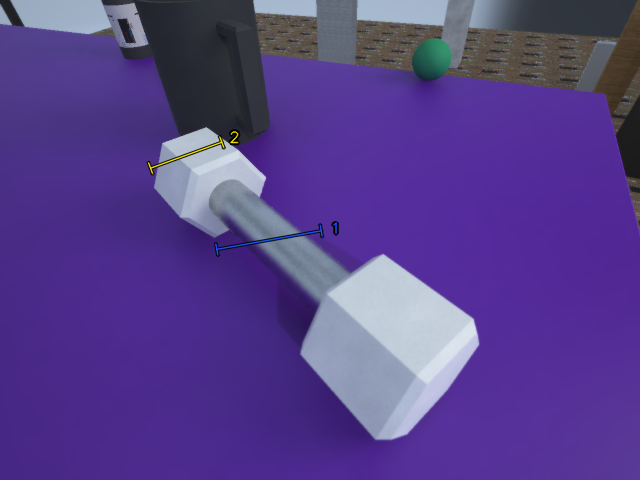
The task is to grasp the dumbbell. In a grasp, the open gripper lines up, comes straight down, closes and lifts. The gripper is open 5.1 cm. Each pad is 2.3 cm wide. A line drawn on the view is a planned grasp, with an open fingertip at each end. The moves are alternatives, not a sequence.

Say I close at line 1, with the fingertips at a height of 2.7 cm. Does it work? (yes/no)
no

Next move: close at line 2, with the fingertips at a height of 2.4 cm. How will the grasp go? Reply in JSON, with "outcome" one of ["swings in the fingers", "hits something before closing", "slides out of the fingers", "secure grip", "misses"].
{"outcome": "misses"}
